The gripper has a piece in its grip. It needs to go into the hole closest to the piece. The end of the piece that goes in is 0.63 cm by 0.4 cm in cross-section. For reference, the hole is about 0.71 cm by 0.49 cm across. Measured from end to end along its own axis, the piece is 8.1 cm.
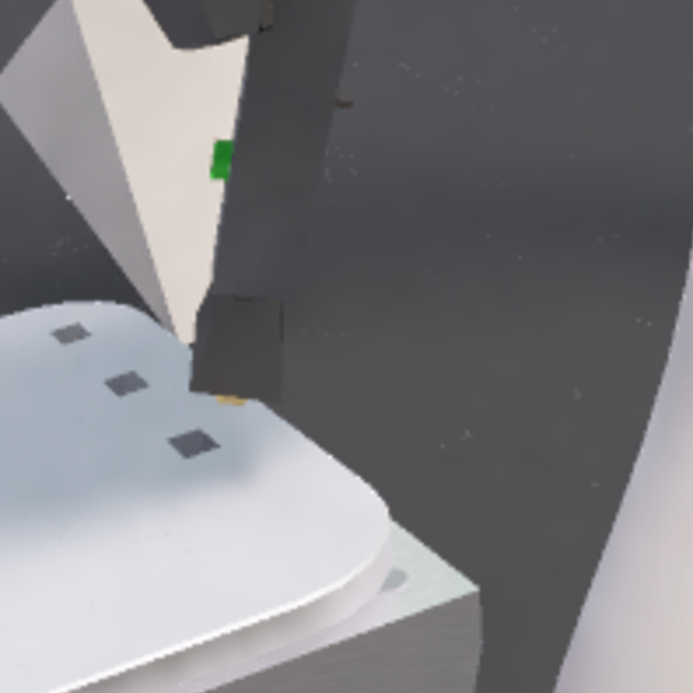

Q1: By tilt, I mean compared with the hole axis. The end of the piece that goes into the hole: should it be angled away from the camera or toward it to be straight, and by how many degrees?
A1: Toward the camera, 11°
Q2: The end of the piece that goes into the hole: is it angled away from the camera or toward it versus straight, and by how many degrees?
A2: Away from the camera, 11°
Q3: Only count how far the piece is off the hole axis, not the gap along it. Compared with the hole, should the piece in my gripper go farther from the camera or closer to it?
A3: It should go farther from the camera.
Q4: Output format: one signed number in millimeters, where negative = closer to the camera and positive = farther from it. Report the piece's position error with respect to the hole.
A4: -5
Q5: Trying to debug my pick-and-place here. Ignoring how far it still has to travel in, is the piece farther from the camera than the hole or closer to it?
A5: Closer
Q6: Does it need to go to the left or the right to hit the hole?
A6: left
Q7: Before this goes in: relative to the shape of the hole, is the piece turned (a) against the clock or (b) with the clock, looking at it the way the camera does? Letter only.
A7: b
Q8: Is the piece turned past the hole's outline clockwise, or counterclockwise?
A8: clockwise
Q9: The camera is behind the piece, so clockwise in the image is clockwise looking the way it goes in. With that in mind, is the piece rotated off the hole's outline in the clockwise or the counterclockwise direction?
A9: It's rotated off in the clockwise direction.
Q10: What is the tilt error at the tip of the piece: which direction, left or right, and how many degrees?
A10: Left, 16°
